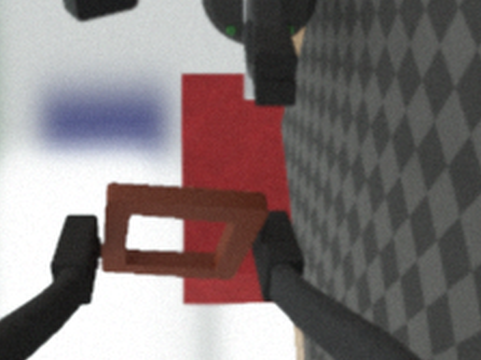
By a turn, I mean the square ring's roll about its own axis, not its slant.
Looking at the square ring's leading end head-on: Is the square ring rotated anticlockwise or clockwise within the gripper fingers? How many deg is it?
8.8° anticlockwise
